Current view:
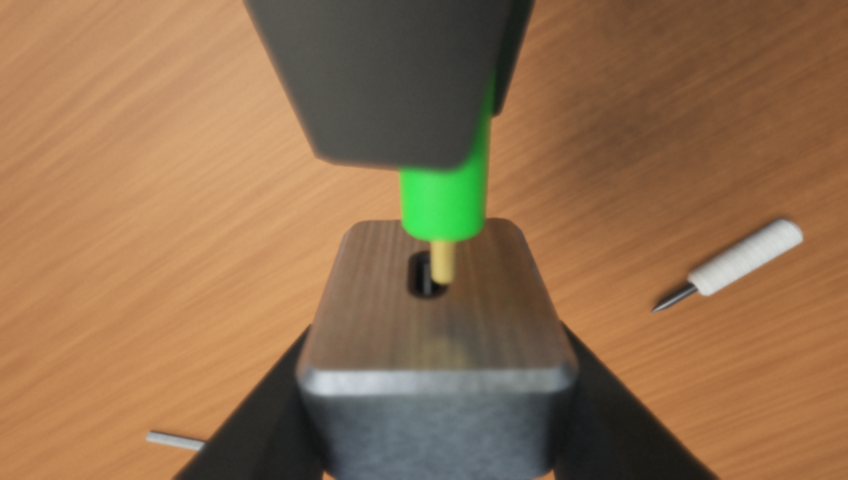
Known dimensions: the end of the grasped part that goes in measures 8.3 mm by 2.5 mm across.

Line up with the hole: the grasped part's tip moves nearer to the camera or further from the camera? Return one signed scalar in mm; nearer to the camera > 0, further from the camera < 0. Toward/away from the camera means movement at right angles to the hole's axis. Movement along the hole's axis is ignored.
-5
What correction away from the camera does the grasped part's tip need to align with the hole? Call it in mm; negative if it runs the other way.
5
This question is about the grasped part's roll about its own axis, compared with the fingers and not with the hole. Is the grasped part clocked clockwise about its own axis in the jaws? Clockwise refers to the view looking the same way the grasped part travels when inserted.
No
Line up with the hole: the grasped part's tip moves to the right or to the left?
Left
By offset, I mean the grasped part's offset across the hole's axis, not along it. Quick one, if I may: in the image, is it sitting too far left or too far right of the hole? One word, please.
right
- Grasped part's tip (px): [443, 262]
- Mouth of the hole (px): [427, 273]
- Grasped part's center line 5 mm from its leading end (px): [443, 223]
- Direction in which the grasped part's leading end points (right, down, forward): [0.02, 0.86, 0.51]
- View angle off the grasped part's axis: 56°
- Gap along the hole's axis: 5 mm
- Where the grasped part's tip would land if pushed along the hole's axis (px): [443, 296]
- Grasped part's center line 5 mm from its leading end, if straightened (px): [443, 223]
